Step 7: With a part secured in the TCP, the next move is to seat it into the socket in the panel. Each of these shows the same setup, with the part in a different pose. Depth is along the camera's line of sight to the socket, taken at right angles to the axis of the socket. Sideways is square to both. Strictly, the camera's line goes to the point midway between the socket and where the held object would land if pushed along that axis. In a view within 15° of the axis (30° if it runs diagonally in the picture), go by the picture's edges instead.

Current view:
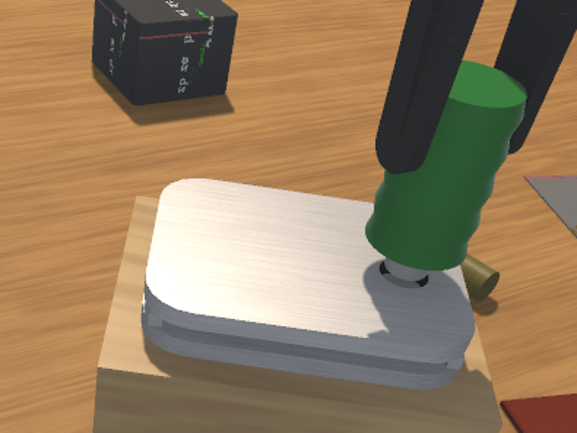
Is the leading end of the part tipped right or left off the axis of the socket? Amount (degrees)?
0 degrees

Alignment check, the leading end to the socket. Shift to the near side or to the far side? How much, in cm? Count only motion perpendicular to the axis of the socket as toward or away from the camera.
0.03 cm to the near side

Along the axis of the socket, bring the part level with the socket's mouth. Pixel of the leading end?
(403, 272)

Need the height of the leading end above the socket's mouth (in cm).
0.12

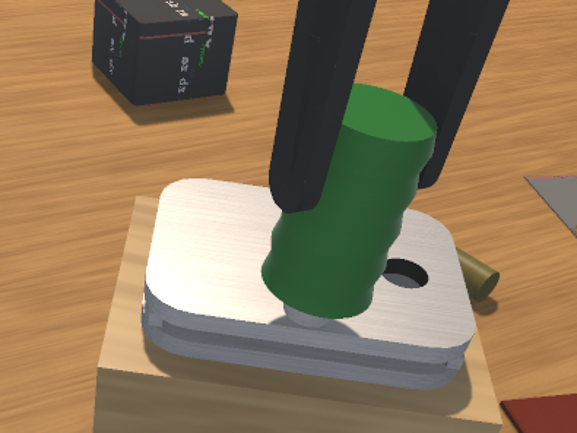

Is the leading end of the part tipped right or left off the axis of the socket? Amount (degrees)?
3 degrees left

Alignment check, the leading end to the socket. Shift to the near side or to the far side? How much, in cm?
2.92 cm to the far side

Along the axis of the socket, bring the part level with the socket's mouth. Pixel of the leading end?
(302, 325)

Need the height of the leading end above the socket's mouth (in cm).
0.35
